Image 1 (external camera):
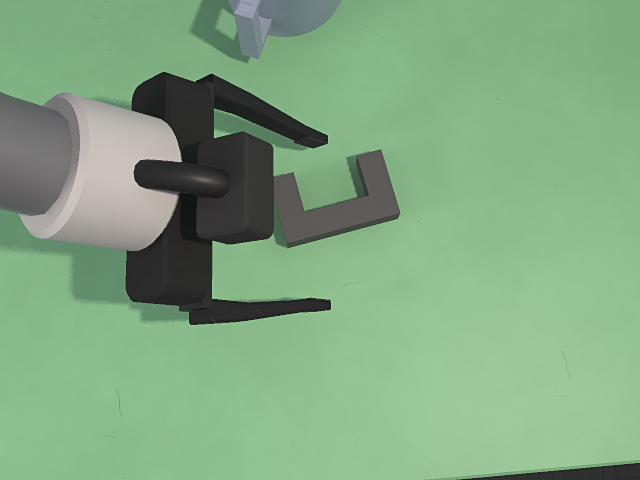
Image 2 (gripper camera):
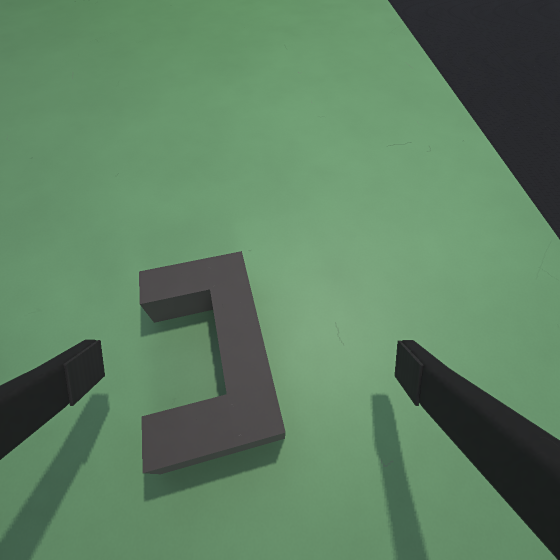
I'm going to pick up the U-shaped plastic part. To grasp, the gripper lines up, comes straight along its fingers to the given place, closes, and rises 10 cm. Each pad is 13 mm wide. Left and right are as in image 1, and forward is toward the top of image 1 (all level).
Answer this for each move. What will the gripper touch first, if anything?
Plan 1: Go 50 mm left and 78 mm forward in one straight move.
The mug
